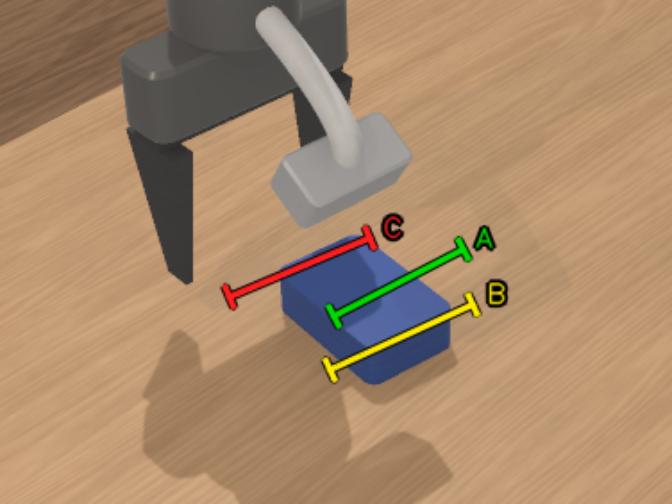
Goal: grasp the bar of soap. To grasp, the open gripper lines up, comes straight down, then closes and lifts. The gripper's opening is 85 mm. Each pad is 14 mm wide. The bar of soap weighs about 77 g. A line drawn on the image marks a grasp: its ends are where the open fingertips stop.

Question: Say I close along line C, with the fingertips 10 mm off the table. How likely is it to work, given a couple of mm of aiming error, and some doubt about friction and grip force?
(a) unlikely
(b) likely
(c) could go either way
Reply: a
